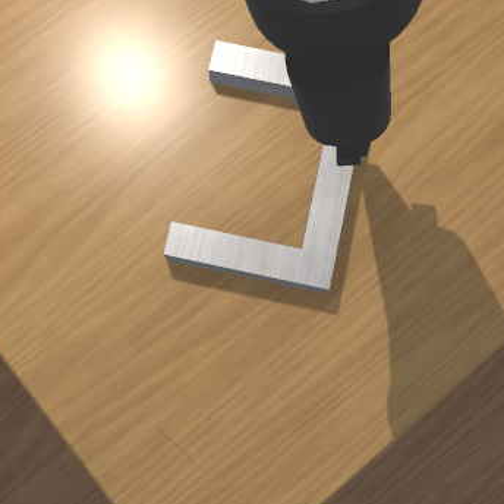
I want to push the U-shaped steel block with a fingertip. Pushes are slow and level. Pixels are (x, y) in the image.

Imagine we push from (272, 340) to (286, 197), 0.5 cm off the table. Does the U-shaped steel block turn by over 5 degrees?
No.

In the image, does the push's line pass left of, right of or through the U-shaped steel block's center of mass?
Through it

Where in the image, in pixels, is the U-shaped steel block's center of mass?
(291, 169)

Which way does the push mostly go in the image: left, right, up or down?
up
